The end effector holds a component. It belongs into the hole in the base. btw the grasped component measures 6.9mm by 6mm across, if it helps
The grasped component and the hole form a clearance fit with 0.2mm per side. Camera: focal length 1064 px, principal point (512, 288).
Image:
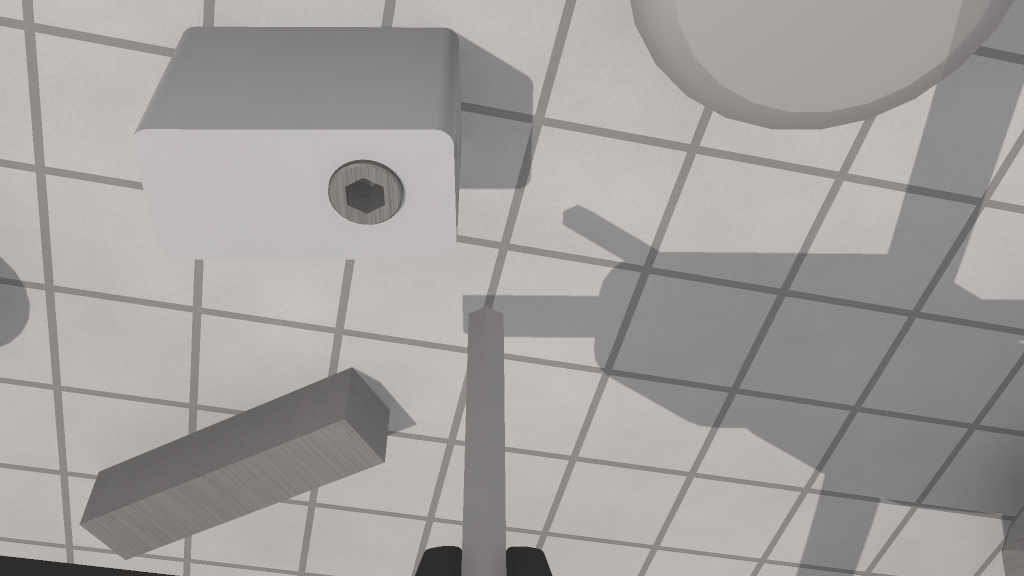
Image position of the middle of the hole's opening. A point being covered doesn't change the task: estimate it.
(365, 196)
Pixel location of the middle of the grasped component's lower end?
(486, 319)
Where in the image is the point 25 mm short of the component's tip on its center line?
(485, 427)
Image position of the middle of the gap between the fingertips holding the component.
(484, 556)
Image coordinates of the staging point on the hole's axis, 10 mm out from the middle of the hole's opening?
(359, 232)
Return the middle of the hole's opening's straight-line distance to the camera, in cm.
18.1 cm
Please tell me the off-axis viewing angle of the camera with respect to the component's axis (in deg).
42
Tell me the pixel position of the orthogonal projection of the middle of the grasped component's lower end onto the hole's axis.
(359, 232)
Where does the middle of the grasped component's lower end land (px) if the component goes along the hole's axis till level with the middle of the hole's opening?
(486, 282)
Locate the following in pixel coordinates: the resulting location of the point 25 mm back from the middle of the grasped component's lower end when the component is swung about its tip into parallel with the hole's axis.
(485, 427)
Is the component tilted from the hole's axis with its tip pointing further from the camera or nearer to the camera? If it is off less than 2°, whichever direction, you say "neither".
neither
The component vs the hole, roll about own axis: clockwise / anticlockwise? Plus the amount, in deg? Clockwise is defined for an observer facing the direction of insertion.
1° clockwise
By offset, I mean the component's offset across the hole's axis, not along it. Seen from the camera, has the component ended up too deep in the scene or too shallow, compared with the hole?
Too deep
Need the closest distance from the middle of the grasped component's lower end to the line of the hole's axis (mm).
28
